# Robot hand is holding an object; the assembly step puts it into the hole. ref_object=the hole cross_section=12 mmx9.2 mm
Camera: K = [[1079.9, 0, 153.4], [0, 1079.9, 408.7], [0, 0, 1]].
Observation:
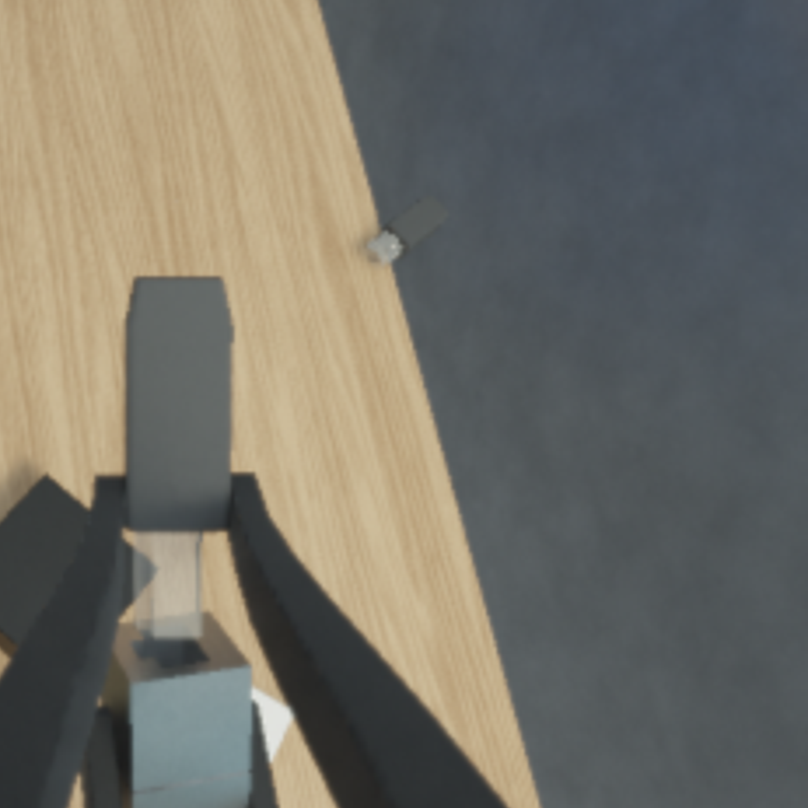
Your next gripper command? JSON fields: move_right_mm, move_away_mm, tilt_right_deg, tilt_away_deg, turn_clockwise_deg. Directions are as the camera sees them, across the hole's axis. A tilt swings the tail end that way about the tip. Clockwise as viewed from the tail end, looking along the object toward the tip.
{"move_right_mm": -0.2, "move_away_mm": 0.1, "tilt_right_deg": 0, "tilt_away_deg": -6, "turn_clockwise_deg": -16}
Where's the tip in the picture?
(174, 623)
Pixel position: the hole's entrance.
(173, 644)
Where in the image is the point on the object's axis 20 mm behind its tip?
(175, 482)
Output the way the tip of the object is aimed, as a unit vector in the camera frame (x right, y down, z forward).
[0.00, 0.99, 0.16]
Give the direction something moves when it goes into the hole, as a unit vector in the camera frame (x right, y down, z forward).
[0.00, 0.96, 0.27]
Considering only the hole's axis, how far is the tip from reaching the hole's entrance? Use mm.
3.3 mm
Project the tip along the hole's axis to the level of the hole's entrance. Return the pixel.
(174, 645)
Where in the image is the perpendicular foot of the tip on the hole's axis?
(173, 623)
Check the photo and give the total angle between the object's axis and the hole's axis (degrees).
6
